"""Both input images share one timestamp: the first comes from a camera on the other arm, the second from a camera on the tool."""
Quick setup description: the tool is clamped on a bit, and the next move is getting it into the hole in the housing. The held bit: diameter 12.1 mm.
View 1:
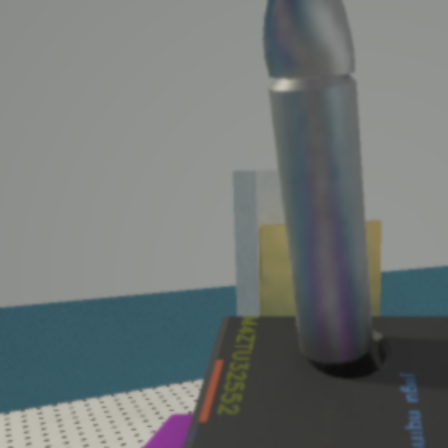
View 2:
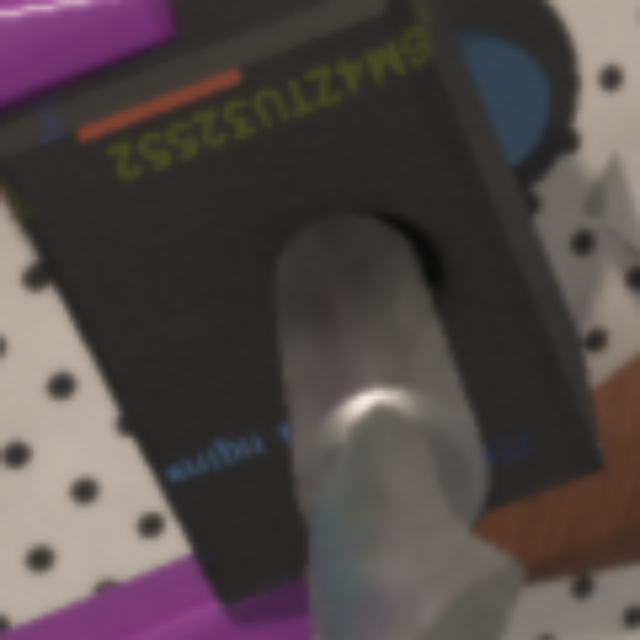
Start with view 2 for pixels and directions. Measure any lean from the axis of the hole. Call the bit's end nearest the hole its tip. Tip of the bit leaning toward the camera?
No

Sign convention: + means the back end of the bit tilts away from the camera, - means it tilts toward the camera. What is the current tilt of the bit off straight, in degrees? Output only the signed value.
-7.0

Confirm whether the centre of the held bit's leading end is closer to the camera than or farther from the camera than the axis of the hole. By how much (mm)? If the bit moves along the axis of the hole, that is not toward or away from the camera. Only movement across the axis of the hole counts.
Closer, 1.2 mm

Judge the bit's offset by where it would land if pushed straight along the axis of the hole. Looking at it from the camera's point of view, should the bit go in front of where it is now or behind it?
behind

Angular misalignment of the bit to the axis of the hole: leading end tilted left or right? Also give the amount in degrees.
Left, 5.3 degrees
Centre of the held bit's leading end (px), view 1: (336, 349)
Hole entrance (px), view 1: (348, 350)
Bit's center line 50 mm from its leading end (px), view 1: (306, 19)
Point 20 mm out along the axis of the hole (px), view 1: (348, 246)
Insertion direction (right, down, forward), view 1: [0.00, 0.84, 0.54]
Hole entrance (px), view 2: (370, 289)
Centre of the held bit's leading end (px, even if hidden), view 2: (347, 280)
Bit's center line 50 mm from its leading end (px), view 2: (405, 534)
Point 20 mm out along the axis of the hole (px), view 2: (364, 400)
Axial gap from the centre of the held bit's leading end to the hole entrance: 1.3 mm
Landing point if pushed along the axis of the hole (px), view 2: (347, 274)
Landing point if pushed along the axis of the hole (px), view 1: (337, 355)

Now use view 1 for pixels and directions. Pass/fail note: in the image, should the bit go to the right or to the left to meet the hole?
To the right

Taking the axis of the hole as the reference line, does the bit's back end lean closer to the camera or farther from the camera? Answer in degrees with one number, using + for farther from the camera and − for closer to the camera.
7.9
